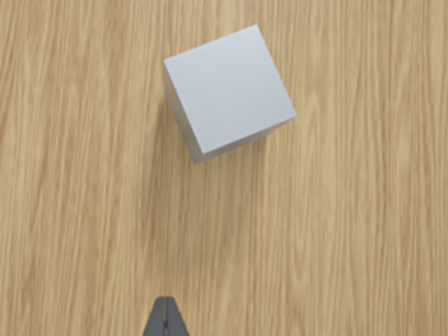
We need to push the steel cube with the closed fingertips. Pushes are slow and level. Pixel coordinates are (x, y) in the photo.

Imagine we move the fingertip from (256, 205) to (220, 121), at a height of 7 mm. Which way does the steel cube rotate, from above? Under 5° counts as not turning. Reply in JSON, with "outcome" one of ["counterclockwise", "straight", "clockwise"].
{"outcome": "straight"}

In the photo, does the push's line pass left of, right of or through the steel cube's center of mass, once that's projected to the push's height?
Through it

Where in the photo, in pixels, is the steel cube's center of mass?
(222, 102)

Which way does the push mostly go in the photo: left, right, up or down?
up
